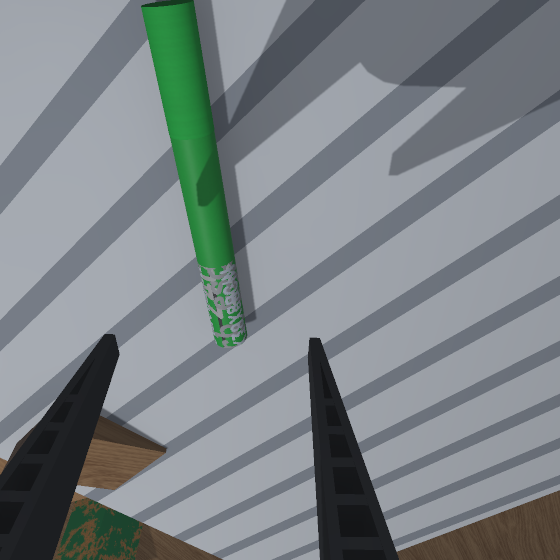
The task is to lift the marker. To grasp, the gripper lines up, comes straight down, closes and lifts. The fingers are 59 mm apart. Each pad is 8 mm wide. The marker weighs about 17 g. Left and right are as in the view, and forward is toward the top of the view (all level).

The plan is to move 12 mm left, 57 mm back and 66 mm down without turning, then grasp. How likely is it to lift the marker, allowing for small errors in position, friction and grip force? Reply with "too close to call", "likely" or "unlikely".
too close to call

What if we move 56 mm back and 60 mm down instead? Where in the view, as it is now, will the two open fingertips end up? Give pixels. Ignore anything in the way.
[175, 341] and [297, 343]

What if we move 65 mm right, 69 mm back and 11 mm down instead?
[316, 445] and [458, 447]

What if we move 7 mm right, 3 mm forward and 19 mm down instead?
[151, 298] and [325, 301]

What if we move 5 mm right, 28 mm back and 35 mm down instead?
[168, 334] and [314, 336]
